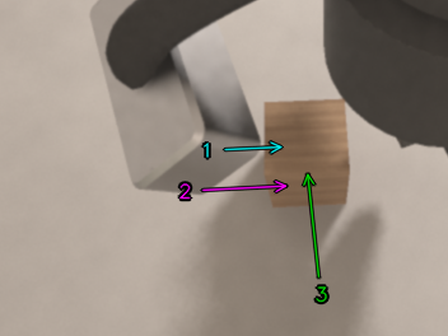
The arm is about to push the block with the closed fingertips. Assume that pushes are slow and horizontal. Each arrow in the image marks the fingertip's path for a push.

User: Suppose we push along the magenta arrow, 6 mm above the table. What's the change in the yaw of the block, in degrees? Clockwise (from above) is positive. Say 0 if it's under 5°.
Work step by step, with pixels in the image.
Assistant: The push goes from (202, 190) to (285, 186).
In the image, it goes mostly right.
The center of mass is at (307, 155). Projected to the push's height, it's at (308, 167).
The push's line passes below the center of mass.
Pushing right, below the center of mass, turns it counterclockwise.
Answer: -18
